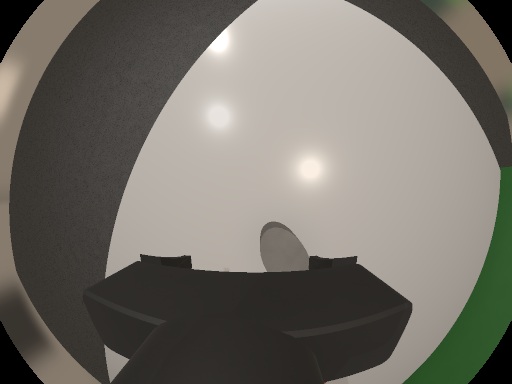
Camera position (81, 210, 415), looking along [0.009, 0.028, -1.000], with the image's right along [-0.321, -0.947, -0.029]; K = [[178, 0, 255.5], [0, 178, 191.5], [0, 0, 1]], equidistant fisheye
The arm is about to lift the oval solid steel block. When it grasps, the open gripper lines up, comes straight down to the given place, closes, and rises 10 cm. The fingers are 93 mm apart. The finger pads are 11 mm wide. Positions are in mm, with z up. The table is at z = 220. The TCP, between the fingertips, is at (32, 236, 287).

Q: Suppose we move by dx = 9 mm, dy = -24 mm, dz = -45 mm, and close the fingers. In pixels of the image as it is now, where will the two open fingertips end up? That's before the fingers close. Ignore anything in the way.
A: (225, 231) and (316, 229)

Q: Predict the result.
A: It slips out of the fingers as they lift.

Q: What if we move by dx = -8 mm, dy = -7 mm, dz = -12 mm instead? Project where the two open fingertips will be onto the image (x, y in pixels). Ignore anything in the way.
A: (206, 263) and (315, 262)

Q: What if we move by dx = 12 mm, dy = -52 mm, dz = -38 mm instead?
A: (250, 221) and (342, 218)
